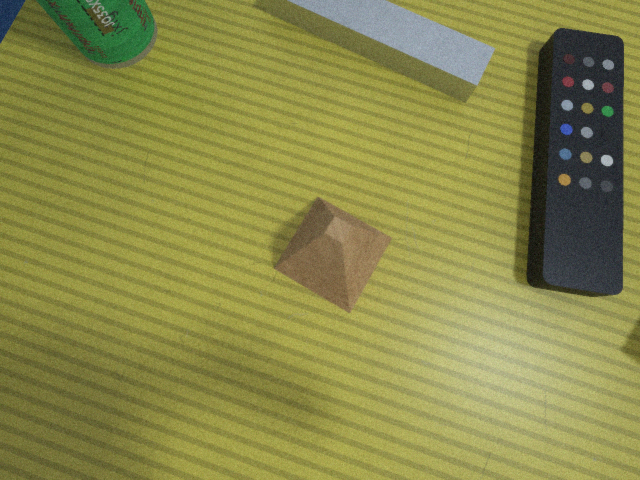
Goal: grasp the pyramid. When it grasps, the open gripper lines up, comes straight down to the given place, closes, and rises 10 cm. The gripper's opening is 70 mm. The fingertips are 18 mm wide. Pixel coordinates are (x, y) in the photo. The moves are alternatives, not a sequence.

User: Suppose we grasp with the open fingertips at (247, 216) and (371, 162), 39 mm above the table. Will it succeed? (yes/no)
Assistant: no

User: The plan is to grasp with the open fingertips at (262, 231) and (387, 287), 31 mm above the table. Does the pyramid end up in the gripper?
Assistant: Yes

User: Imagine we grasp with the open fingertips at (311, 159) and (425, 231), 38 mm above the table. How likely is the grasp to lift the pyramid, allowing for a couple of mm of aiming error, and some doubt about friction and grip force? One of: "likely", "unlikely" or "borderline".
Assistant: unlikely

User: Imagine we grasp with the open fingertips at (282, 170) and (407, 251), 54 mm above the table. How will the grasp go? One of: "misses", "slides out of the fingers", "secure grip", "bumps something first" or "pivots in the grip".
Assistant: secure grip

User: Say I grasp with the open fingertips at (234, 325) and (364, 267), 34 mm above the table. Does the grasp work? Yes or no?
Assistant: No

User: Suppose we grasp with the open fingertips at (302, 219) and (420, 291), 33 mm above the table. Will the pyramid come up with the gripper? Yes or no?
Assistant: Yes

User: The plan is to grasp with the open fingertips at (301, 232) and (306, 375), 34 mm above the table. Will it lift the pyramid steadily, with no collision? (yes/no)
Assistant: no

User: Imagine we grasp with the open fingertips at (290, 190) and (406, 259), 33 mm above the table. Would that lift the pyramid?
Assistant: Yes

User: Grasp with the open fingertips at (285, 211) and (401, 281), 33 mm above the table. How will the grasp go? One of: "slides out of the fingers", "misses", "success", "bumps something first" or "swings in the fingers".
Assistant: success

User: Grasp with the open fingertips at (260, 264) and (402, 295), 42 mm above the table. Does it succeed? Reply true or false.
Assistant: false

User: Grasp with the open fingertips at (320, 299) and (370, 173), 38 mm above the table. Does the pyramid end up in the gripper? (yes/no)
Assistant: yes
